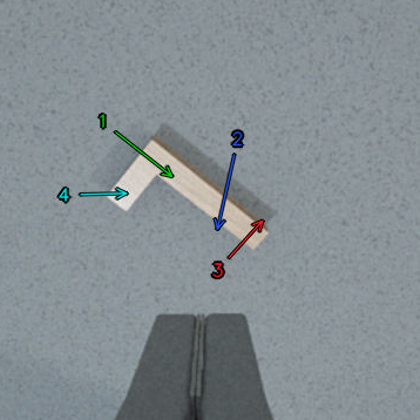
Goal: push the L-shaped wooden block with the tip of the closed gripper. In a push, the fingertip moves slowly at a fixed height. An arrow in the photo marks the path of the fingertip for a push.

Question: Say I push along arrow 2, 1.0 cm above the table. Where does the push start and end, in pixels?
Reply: From (234, 154) to (217, 228)

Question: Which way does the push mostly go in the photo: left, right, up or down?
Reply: down

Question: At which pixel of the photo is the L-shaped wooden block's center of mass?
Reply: (187, 190)

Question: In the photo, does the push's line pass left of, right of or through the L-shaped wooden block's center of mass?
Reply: Right of it

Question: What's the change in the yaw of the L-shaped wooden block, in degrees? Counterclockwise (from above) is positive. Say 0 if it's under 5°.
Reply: -32
